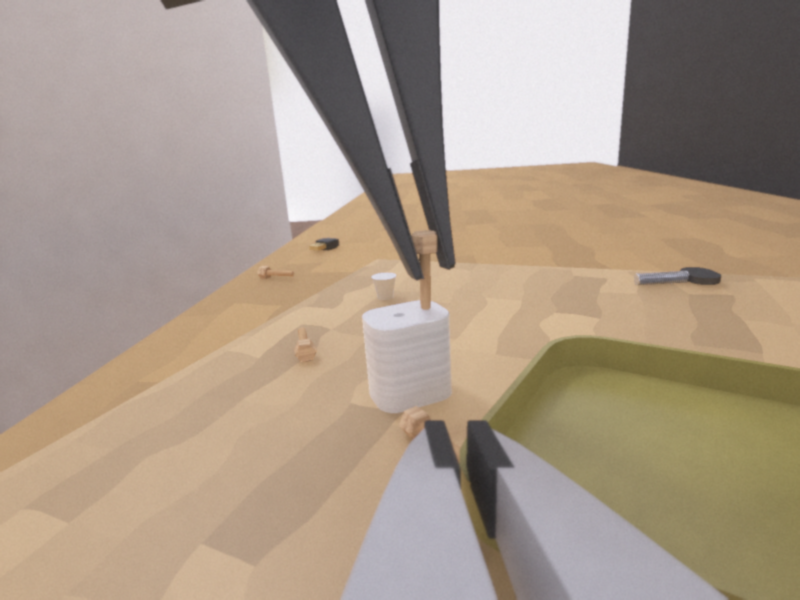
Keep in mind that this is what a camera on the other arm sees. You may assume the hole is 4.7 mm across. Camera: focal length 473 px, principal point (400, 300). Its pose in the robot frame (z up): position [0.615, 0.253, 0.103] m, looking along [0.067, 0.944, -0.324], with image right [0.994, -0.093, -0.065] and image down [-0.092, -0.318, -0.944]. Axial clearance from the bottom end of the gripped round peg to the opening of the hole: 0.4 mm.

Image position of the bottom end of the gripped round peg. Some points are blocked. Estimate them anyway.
(425, 308)
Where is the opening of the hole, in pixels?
(399, 315)
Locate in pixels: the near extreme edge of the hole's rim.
(398, 317)
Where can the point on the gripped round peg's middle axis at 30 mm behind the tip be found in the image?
(424, 236)
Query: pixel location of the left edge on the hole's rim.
(393, 315)
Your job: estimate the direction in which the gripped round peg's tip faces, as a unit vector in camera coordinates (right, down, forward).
[0.04, 0.94, 0.35]
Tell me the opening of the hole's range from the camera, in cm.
18.9 cm
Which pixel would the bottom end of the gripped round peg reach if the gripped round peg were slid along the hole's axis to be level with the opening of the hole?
(425, 309)
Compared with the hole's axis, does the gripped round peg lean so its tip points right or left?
Left
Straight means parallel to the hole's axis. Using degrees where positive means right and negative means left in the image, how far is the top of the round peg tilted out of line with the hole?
2°
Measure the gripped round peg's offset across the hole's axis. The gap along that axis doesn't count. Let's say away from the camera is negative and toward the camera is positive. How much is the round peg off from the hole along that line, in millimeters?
-4 mm
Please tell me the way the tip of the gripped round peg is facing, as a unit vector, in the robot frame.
[-0.03, 0.03, -1.00]
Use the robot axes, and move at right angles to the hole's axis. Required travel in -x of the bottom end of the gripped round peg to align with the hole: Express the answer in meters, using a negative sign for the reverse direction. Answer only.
0.011
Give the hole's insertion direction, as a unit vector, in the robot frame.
[0.00, 0.00, -1.00]
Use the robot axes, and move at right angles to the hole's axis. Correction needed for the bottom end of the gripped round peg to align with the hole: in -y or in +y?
-y
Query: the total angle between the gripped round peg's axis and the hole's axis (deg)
2°
